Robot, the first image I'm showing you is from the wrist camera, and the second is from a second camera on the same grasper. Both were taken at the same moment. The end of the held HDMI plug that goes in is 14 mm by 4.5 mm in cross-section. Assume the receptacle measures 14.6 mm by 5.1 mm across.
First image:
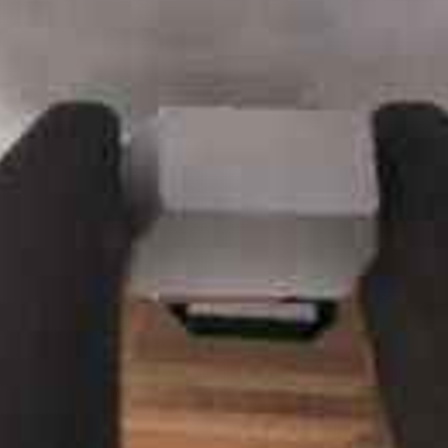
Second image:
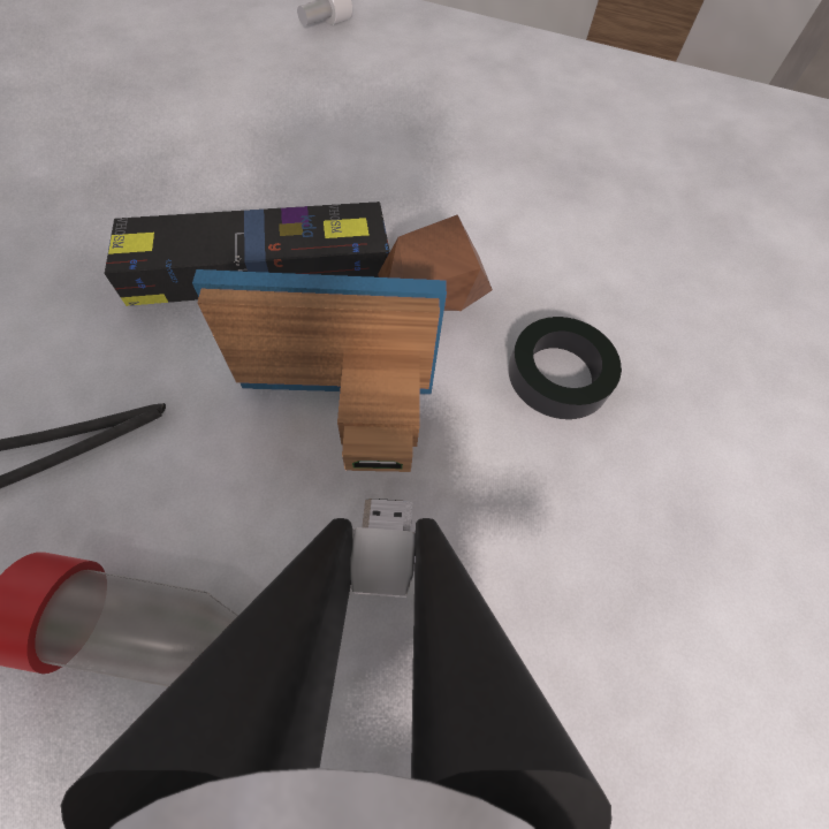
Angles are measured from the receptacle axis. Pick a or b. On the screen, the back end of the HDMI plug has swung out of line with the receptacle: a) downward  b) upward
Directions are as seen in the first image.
b
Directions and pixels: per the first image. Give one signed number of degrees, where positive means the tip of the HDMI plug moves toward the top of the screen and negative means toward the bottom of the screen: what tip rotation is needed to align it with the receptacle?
6
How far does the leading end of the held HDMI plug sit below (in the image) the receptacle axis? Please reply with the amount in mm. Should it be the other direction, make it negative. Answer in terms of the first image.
-0.4
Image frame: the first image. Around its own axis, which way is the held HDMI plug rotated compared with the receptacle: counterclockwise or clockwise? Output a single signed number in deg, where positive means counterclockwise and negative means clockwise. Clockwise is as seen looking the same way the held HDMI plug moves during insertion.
3
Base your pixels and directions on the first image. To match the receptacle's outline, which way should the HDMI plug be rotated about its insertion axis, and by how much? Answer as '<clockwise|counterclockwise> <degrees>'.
clockwise 3
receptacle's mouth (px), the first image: (252, 306)
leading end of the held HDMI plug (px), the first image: (217, 276)
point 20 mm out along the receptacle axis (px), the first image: (274, 259)
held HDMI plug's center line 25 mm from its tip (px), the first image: (265, 164)
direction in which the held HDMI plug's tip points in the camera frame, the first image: [-0.07, 0.54, 0.84]
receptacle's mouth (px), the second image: (377, 464)
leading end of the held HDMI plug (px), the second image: (389, 501)
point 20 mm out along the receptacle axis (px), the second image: (374, 529)
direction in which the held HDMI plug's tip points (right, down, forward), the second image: [0.07, -0.91, 0.40]
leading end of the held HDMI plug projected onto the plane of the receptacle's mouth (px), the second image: (390, 465)
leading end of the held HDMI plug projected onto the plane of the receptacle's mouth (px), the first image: (209, 302)
